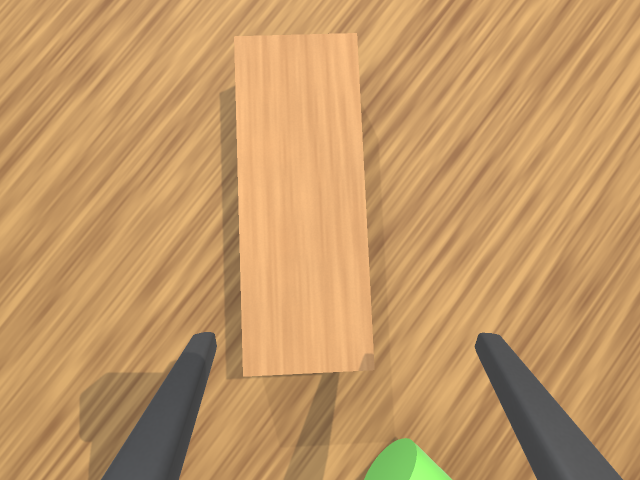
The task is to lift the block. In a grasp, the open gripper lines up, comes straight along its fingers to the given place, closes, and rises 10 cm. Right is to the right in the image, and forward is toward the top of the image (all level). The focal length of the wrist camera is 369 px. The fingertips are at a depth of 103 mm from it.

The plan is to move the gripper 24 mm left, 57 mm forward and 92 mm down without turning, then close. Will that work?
No

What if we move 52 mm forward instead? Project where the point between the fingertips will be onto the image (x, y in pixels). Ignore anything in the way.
[346, 159]

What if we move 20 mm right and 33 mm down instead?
[391, 322]

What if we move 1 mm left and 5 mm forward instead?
[343, 323]

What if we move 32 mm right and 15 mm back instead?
[462, 396]

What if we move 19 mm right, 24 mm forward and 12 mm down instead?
[401, 257]

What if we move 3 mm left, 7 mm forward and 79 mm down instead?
[325, 293]

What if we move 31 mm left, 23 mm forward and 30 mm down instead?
[255, 259]
